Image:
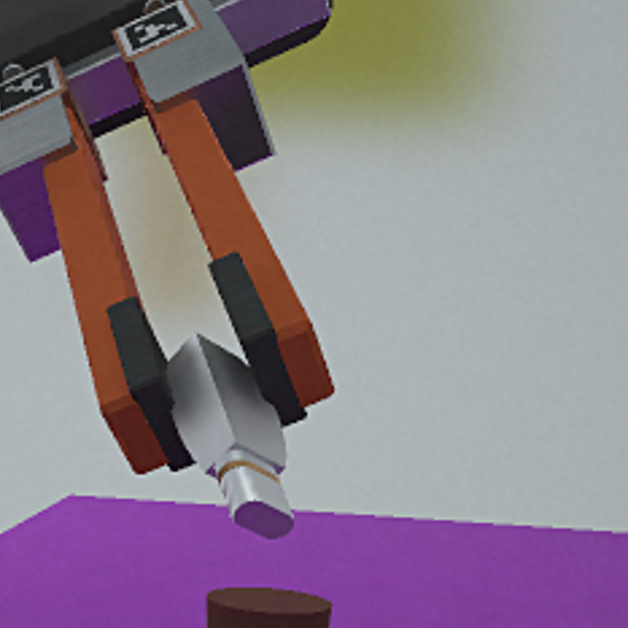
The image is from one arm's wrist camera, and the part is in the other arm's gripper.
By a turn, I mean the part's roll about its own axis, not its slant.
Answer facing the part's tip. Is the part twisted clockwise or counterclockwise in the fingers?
Counterclockwise
